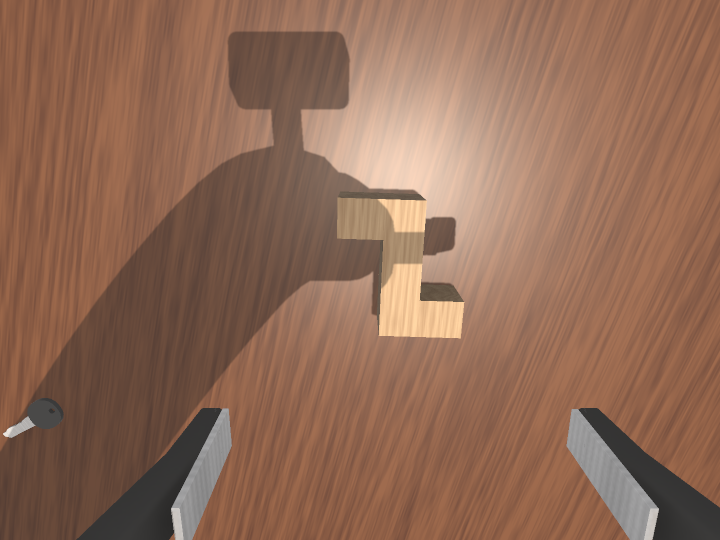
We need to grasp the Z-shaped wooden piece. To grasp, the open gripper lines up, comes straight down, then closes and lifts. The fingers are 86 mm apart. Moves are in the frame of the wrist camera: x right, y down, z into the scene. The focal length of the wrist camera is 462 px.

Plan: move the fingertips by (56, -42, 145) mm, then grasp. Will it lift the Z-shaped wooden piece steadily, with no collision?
No.
